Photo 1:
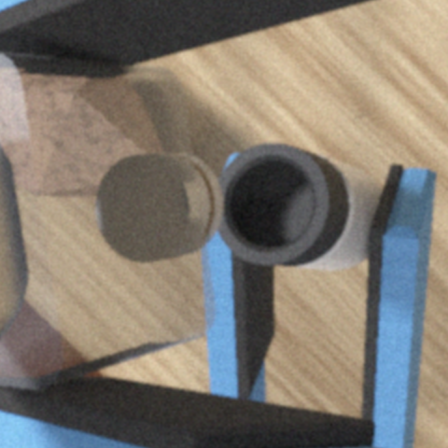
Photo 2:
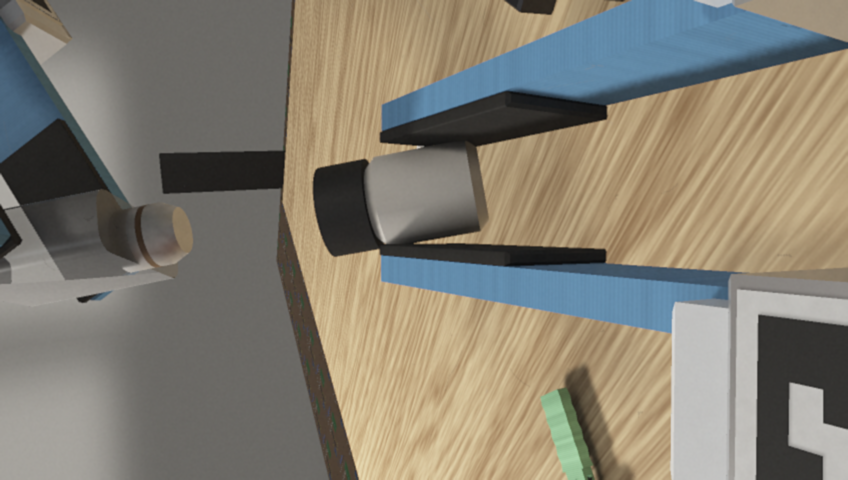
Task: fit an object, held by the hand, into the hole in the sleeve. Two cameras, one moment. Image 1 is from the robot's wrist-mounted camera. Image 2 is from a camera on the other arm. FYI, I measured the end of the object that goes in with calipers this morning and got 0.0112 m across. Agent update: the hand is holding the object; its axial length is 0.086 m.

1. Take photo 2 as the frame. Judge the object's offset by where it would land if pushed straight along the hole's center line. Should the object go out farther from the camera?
Yes
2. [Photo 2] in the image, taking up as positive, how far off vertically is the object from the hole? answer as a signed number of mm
+1.6 mm
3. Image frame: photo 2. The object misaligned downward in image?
No
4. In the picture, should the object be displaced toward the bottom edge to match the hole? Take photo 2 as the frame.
Yes
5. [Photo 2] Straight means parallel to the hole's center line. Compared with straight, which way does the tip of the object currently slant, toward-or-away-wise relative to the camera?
Away from the camera
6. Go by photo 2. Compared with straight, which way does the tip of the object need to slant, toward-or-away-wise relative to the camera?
Toward the camera
